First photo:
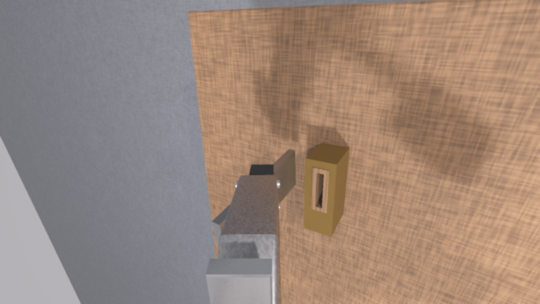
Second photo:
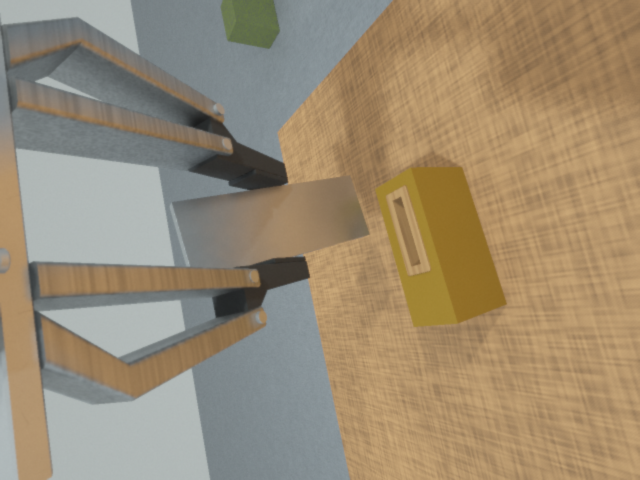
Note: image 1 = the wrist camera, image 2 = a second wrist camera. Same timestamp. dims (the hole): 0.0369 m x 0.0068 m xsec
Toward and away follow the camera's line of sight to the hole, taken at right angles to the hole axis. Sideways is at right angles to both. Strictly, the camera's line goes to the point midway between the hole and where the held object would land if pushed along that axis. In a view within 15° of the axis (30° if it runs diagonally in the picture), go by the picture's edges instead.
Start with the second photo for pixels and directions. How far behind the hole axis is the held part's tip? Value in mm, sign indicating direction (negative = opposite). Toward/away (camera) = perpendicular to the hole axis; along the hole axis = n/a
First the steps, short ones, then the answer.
The second photo: tip at (357, 206), hole at (406, 231)
The first photo: tip at (292, 167), hole at (319, 191)
Let g be the gap along the axis, d the offset away from the second photo's camera, and s the offset downward in the second photo
s ≈ -16.9 mm
In the second photo it looks 25.3 mm out along the axis: 0.69 g + 0.72 d + 0.05 s = 25.3
In the first photo it looks -31.8 mm across the axis (right is positive): -0.97 d + 0.24 s = -31.8
Solving: g = 8.0 mm, d = 28.6 mm
=> 28.6
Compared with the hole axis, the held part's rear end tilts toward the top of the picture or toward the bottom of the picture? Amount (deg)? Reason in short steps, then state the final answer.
Tip at (357, 206)
50 mm back along its center line: (281, 222)
If it were straight, that would be at (280, 212)
The difference has a component of 9.8 px toward the bottom of the picture
At about 1.98 px/mm, that's 9.8 / 1.98 = 4.9 mm
Its rear end leans asin(4.9 / 50) = 6° that way, so its tip points toward the top of the picture
=> down, 6°
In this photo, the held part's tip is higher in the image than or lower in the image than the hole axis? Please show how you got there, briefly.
Tip at (357, 206), hole at (406, 231)
Gap along the axis ≈ 7.9 mm
Pushed straight in, it lands at (367, 205)
Its miss has a component of 30.2 px toward the top of the picture
Scale that way ≈ 1.79 px/mm
Offset = 30.2 / 1.79 = 16.9 mm
=> higher
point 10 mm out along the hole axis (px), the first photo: (315, 196)
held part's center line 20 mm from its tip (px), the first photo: (281, 178)
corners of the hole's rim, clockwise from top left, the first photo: (316, 172), (323, 174), (322, 208), (315, 206)
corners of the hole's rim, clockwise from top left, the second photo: (392, 200), (401, 196), (420, 263), (411, 266)
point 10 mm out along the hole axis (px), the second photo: (392, 233)
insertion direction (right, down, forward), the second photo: [0.84, -0.12, 0.54]
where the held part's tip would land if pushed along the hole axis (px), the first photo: (296, 163)
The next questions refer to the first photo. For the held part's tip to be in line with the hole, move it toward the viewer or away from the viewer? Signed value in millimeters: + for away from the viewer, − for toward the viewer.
6.0
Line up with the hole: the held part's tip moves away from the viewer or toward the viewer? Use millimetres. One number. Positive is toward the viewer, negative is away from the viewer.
-6.0
